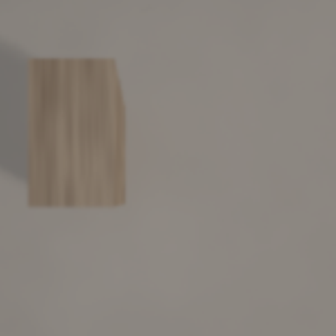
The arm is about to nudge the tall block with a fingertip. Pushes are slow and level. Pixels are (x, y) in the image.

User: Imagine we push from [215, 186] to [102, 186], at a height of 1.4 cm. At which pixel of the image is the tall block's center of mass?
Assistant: [86, 146]

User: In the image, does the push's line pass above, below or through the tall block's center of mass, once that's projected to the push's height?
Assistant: Below it

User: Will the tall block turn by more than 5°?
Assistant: Yes
